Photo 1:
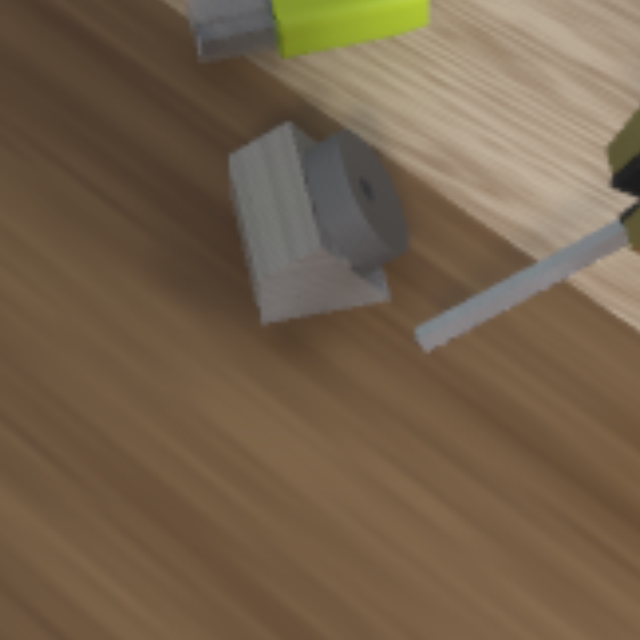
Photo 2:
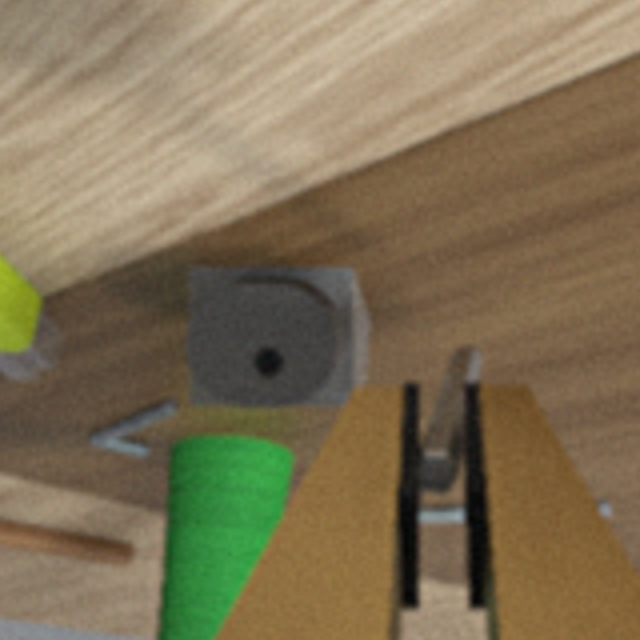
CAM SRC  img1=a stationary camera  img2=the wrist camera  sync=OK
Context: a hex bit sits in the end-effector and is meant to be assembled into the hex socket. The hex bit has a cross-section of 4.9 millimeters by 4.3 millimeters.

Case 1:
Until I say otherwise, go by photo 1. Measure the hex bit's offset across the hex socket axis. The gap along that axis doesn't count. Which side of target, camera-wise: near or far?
Near.
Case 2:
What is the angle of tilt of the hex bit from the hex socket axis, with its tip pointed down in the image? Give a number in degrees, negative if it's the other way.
0
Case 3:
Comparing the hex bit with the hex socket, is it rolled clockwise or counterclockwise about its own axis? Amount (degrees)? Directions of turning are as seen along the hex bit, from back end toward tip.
Hard to tell from this view: probably between 28° clockwise and 4° counterclockwise. I'd look again from closer, or from another side.
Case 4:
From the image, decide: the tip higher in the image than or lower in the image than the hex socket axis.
Lower
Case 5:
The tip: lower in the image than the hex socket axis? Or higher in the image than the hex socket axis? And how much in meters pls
Lower, 0.0267 m
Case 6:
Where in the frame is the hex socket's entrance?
[367, 189]
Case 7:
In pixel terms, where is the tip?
[421, 340]
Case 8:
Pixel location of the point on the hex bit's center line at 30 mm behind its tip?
[573, 258]
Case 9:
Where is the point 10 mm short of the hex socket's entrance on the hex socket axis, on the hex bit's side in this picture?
[414, 162]
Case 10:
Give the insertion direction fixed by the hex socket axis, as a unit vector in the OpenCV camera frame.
[-0.81, 0.51, 0.29]
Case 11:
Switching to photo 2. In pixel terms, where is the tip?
[467, 358]
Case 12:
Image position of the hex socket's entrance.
[268, 362]
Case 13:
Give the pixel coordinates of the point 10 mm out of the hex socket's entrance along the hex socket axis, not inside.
[253, 376]
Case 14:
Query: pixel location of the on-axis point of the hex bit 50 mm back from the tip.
[443, 446]
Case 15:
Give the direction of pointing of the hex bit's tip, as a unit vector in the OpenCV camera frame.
[0.08, 0.01, 1.00]
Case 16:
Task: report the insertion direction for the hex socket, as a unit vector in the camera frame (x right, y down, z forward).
[0.08, 0.01, 1.00]
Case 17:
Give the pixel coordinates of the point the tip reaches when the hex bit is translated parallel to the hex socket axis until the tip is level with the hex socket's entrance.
[467, 356]
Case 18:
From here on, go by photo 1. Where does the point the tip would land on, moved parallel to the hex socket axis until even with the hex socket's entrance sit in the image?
[412, 344]
